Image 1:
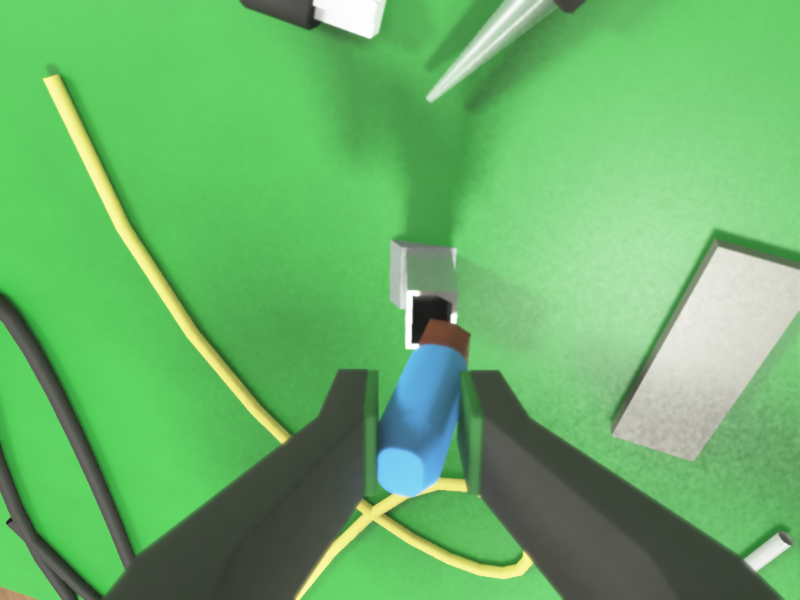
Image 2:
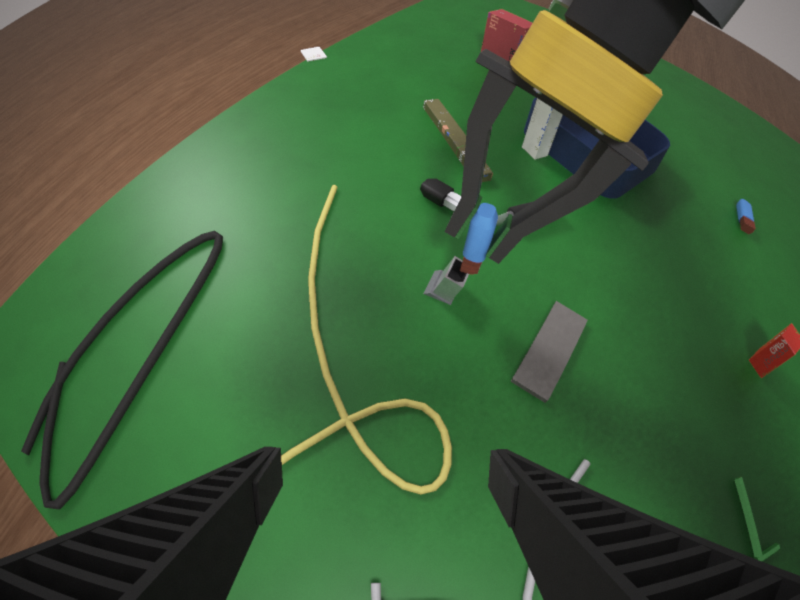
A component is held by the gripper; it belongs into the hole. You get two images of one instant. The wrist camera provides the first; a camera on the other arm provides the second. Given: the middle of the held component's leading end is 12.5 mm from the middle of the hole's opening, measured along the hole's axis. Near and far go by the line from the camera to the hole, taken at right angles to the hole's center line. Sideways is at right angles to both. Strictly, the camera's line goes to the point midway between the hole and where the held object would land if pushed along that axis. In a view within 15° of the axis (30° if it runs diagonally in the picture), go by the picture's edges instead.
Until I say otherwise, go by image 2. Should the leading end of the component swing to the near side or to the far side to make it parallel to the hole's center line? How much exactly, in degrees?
0 degrees
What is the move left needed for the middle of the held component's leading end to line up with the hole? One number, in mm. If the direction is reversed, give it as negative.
3.9
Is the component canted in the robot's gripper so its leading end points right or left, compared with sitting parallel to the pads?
Right
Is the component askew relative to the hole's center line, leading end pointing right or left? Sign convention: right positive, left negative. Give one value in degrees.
17
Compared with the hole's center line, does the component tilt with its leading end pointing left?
No
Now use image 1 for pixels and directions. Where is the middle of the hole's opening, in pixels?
[431, 320]
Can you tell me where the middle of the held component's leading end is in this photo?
[449, 348]
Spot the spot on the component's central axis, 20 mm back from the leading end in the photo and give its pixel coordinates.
[431, 393]
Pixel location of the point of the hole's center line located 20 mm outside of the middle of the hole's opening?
[435, 366]
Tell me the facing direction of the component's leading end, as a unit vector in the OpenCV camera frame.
[0.27, -0.46, 0.85]
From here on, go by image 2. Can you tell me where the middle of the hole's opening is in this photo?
[458, 271]
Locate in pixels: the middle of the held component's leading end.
[472, 265]
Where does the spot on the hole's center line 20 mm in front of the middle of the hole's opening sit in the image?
[471, 255]
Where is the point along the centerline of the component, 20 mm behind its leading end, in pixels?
[478, 243]
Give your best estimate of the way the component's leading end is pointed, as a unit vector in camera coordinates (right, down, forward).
[-0.06, 0.60, 0.80]
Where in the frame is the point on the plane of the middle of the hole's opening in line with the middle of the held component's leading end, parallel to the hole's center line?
[463, 274]
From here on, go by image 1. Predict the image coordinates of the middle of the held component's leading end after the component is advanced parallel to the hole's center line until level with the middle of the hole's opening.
[445, 321]
